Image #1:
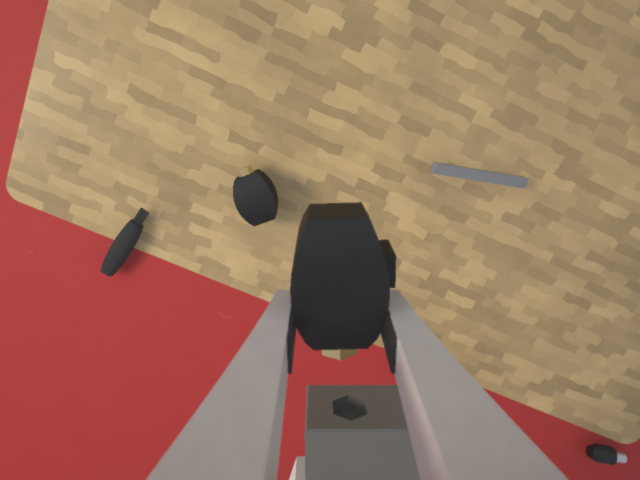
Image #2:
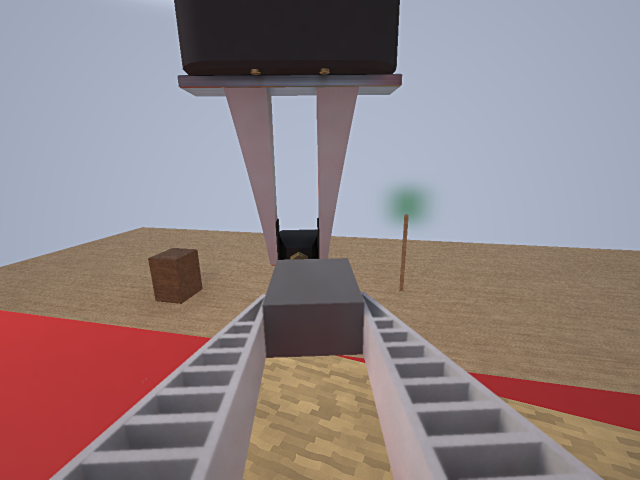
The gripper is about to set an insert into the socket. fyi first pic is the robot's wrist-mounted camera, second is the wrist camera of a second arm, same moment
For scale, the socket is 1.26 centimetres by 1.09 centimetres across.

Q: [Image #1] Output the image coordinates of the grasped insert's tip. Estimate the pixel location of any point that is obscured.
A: (339, 349)
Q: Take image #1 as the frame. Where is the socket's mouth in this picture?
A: (349, 407)
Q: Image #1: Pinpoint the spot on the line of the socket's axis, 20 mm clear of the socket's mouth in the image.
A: (351, 352)
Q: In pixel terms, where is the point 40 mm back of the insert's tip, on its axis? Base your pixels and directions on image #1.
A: (336, 223)
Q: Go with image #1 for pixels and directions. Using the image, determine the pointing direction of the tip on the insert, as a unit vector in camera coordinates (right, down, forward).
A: [0.03, 0.95, 0.31]
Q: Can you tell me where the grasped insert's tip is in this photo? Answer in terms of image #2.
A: (299, 264)
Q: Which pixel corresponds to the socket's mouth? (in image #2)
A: (304, 276)
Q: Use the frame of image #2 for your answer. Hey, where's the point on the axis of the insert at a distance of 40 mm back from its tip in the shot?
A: (299, 245)
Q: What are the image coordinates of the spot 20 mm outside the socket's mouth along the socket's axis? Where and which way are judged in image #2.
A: (305, 264)
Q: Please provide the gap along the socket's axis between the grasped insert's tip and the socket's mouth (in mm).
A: 21 mm
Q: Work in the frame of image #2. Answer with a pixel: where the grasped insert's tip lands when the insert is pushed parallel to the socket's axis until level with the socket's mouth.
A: (297, 277)
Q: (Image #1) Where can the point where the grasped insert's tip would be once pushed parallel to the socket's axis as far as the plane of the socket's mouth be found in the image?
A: (338, 406)
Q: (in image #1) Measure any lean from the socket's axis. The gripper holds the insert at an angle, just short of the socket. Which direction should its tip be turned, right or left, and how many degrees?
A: Left, 2 degrees
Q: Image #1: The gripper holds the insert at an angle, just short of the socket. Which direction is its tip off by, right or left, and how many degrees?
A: Right, 2 degrees
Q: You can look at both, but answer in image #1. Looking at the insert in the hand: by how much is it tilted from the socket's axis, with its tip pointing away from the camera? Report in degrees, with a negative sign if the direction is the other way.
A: 0
